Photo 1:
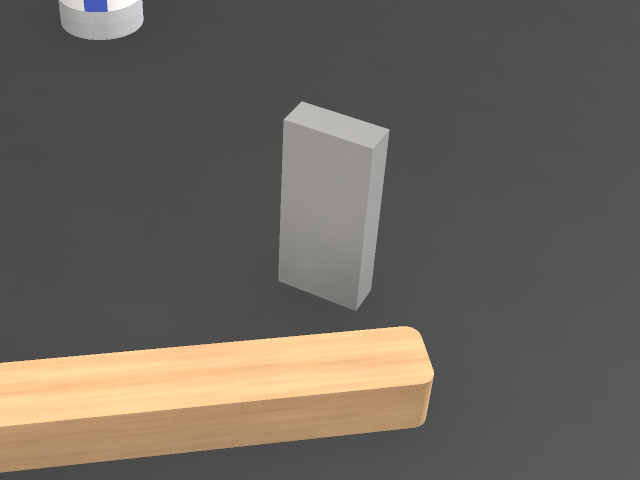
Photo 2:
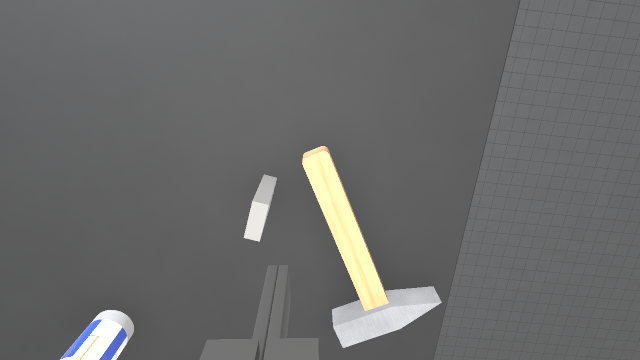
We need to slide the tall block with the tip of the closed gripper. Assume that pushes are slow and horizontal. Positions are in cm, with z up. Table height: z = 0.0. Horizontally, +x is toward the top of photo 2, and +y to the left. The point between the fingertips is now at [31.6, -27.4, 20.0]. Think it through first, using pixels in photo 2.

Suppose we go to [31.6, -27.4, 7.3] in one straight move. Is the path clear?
Path of the gripper's tip: [279, 282] to [294, 185]
Height above the table: 20.0 cm to 7.3 cm
Nothing is in the way.
Answer: Yes
